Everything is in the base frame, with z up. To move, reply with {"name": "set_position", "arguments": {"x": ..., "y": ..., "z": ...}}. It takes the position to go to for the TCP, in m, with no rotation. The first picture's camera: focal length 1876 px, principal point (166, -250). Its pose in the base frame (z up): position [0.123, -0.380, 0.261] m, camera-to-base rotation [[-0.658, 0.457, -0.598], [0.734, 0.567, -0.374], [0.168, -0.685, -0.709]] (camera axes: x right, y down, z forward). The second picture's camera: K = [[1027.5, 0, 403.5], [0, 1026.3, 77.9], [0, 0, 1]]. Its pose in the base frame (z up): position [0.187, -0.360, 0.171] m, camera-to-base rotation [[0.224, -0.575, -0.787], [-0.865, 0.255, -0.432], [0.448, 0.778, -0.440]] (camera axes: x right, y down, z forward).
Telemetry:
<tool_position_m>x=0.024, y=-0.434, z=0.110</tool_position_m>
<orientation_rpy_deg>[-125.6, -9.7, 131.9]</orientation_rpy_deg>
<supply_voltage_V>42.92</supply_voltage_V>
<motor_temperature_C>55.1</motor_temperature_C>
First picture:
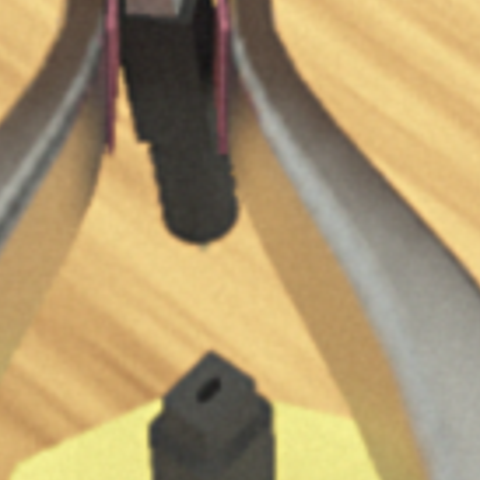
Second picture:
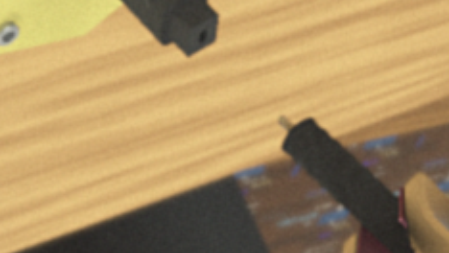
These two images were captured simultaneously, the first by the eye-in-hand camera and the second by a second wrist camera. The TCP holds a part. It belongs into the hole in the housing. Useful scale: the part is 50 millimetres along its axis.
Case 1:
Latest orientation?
[-125.6, -9.7, 131.9]
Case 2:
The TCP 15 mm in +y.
{"name": "set_position", "arguments": {"x": 0.024, "y": -0.419, "z": 0.110}}
